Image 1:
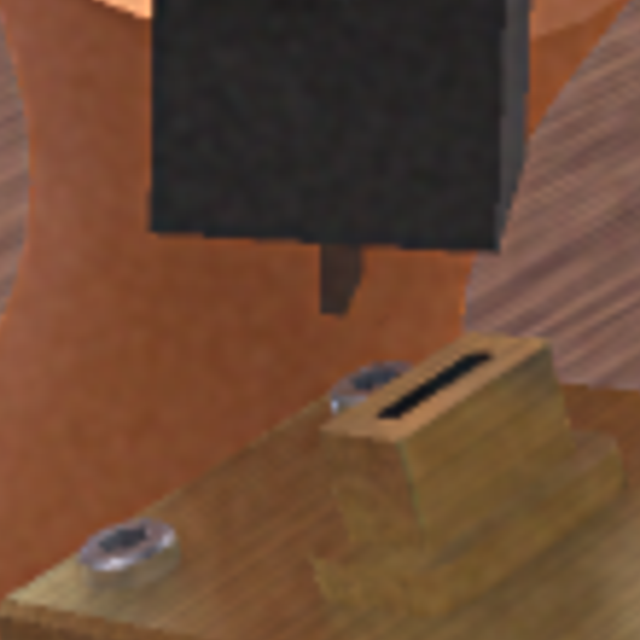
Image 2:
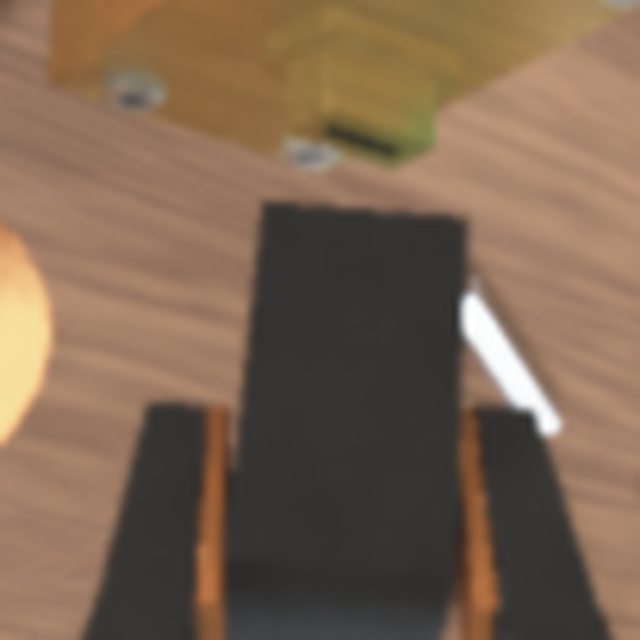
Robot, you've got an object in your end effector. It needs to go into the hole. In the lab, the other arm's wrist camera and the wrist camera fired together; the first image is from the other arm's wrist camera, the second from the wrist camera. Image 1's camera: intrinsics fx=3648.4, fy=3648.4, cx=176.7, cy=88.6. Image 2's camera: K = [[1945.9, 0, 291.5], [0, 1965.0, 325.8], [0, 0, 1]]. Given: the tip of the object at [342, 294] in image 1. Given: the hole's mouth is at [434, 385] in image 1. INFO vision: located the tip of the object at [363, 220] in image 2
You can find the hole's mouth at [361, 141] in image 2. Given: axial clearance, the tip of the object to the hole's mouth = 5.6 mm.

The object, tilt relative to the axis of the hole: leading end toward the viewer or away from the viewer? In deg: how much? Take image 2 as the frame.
15° away

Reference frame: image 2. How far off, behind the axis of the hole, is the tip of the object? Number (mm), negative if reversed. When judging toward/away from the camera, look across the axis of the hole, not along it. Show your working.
Image 2: leading end at [363, 220], hole at [361, 141]
Image 1: leading end at [342, 294], hole at [434, 385]
Let g be the gap along the axis, d the offset away from image 2's camera, and s the offset to the right in image 2
s ≈ 0.1 mm
In image 2 it looks 6.5 mm out along the axis: 0.91 g + 0.41 d = 6.5
In image 1 it looks -3.2 mm across the axis (right is positive): -0.99 d - 0.14 s = -3.2
Solving: g = 5.7 mm, d = 3.2 mm
So: 3.2

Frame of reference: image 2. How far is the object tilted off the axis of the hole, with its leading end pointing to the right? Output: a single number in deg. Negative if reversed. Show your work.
Leading end at [363, 220]
30 mm back along its center line: [339, 543]
If it were straight, that would be at [363, 580]
The difference has a component of 23.7 px to the left
At about 13.14 px/mm, that's 23.7 / 13.14 = 1.8 mm
Its tail end leans asin(1.8 / 30) = 3° that way, so its leading end points to the right
So: 3

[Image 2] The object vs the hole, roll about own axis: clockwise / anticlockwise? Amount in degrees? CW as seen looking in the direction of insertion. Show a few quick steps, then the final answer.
Across its leading end, its midline runs from [320, 217] to [405, 223]
Matched to the hole, that would run from [329, 202] to [395, 238]
So it's rolled about 36° anticlockwise
So: 36° anticlockwise
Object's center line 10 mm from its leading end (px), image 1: [346, 95]
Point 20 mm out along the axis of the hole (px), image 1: [332, 3]
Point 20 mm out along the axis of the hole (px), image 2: [362, 375]
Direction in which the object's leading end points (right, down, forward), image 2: [0.08, -0.82, 0.56]
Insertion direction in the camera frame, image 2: [0.01, -0.94, 0.33]
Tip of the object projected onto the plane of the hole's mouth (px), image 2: [363, 157]
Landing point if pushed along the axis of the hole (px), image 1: [370, 399]

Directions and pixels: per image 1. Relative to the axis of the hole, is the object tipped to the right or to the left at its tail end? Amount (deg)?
16° right

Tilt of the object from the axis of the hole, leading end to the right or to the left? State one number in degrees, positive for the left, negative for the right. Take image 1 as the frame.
16
